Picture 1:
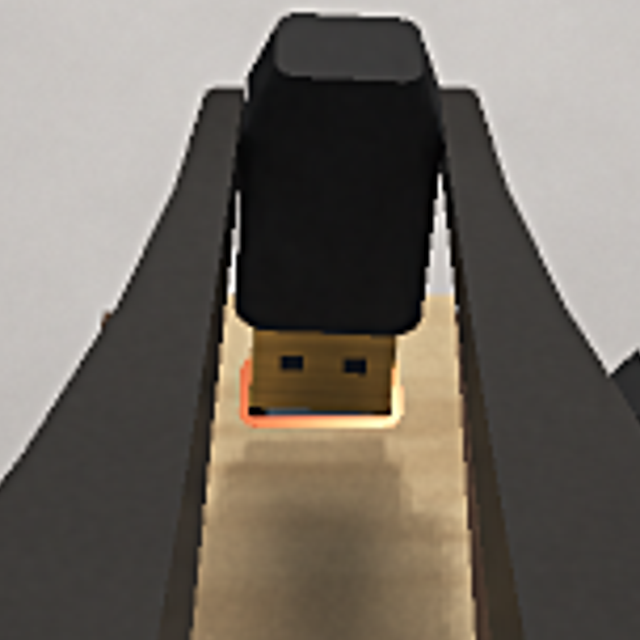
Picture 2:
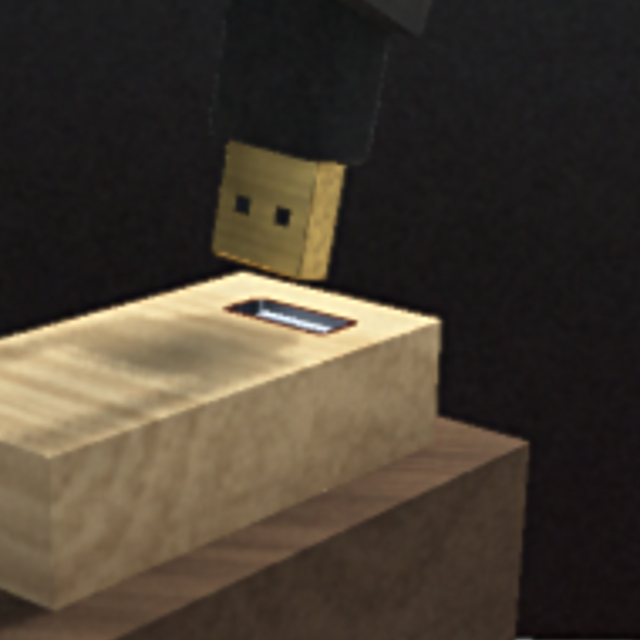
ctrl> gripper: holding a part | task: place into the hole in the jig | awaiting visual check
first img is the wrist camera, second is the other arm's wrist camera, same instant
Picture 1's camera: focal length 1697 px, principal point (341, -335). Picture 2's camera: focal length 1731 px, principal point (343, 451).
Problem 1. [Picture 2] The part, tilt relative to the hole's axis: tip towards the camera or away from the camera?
Towards
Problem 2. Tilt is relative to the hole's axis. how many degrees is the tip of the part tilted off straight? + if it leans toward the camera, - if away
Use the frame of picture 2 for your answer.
+4°
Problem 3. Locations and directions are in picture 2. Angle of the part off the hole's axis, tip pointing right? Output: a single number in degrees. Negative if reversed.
-8
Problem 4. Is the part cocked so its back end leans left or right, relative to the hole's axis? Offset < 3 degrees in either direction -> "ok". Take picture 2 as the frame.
Right
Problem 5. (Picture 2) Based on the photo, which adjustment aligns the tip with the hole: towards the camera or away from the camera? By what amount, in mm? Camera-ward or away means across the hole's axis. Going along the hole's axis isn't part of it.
Away, 2.8 mm
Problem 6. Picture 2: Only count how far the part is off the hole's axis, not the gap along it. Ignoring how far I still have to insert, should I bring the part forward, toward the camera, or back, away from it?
I should bring it back.
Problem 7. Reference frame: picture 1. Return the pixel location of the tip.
(319, 390)
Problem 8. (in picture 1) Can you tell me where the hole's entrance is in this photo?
(320, 390)
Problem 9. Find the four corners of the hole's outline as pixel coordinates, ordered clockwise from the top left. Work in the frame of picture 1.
(250, 363), (391, 363), (392, 418), (247, 418)
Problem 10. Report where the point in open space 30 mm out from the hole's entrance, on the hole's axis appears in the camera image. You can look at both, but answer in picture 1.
(317, 174)
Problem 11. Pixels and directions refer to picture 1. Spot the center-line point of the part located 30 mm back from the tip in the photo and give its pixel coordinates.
(342, 118)
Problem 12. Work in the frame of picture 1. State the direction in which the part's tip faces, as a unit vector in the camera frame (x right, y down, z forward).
[-0.07, 0.89, 0.45]
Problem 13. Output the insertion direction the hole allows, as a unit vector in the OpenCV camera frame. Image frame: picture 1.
[0.00, 0.81, 0.58]
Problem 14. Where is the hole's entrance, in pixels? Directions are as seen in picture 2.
(289, 315)
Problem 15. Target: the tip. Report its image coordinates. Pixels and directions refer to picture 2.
(267, 265)
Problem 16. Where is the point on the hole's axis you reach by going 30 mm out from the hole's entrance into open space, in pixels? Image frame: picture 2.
(295, 24)
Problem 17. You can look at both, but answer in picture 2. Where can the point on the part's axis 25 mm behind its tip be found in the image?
(309, 17)
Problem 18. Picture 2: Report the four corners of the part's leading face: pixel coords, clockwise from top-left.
(209, 251), (238, 250), (326, 279), (298, 280)
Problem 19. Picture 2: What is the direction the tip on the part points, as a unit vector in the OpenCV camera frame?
[-0.18, 0.95, 0.27]
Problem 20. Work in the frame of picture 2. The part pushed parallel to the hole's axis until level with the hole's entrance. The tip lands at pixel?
(266, 322)
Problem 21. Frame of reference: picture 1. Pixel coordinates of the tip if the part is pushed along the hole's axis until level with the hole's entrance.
(319, 430)
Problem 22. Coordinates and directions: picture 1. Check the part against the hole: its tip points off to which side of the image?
Left
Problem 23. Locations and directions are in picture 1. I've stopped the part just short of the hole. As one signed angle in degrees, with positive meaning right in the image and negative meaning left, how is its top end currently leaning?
4°
